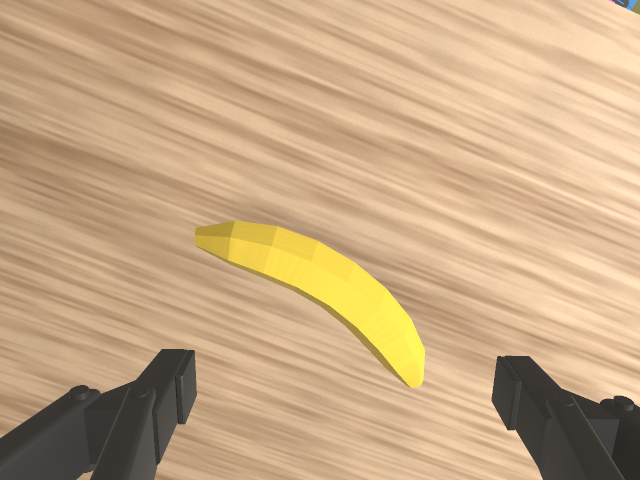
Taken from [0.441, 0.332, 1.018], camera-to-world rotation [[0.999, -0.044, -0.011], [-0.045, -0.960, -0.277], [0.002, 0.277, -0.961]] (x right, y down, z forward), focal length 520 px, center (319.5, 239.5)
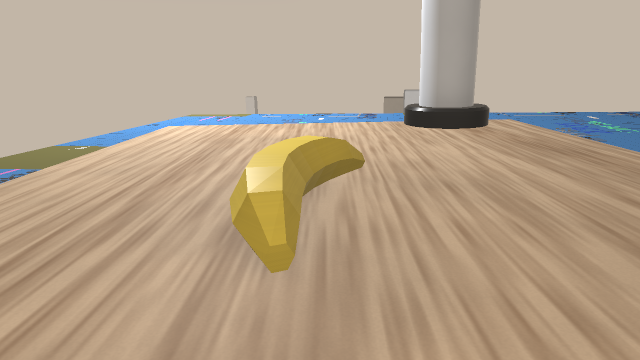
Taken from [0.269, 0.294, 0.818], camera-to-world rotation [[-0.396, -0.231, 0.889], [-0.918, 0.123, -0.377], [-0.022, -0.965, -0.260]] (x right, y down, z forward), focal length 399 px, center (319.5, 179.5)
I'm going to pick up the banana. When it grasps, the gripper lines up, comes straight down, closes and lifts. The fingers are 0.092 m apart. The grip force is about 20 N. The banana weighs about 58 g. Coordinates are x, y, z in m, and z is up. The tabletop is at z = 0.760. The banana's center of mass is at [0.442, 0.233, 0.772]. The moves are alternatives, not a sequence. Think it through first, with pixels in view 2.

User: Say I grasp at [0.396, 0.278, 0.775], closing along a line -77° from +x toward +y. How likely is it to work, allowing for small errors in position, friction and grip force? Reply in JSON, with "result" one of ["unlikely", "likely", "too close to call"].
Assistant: Open fingertips: [45, 251] and [326, 187]
Their height above the table: 0.015 m
Way in: clear.
The fingers overlap it by 0.009 m from their tips.
They meet a corner or a slope.
That's too steep for friction to hold.
Answer: {"result": "unlikely"}

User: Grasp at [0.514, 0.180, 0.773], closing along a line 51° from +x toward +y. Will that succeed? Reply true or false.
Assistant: Open fingertips: [269, 138] and [400, 142]
Their height above the table: 0.013 m
Way in: clear.
Between the pads: nothing. They close 0.015 m to the side of it.
Answer: false
